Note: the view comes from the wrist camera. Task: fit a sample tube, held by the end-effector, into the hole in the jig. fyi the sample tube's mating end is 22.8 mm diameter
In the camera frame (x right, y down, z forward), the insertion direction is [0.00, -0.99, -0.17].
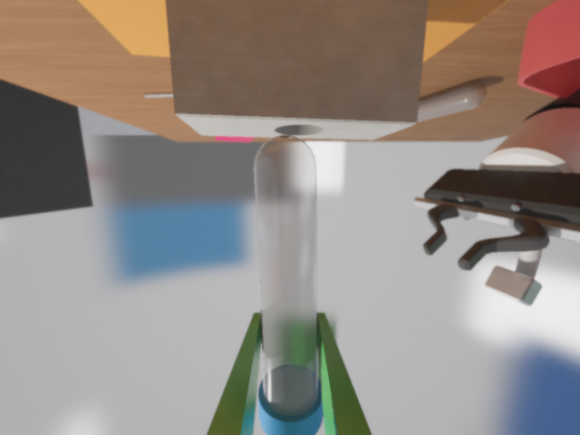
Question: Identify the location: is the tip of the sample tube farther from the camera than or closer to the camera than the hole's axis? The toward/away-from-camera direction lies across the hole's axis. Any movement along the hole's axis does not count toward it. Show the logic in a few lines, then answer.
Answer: Tip at x=284, y=136, hole at x=298, y=130
Gap along the axis ≈ 8.3 mm
Pushed straight in, it lands at x=284, y=111
Its miss has a component of 18.4 px closer to the camera
Scale that way ≈ 0.62 px/mm
Offset = 18.4 / 0.62 = 29.7 mm
Answer: Closer
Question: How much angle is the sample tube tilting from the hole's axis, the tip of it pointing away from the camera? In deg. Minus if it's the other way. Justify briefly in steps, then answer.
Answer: If it were straight, the sample tube would be seen about 79° from end-on
It's seen about 77° from end-on
Its rear end leans 79 - 77 = 2° closer to the camera, so its tip points farther from the camera
Answer: 2
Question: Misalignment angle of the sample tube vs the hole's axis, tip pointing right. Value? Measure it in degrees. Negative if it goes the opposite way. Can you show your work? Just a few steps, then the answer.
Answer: Tip at x=284, y=136
50 mm back along its center line: x=287, y=269
If it were straight, that would be at x=285, y=267
The difference has a component of 2.9 px right
At about 2.52 px/mm, that's 2.9 / 2.52 = 1.2 mm
Its rear end leans asin(1.2 / 50) = 1° that way, so its tip points left
Answer: -1
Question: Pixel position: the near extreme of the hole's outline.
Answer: x=299, y=124
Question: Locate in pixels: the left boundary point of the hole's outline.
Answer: x=274, y=130
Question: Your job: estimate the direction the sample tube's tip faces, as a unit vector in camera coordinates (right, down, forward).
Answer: [-0.02, -0.99, -0.13]
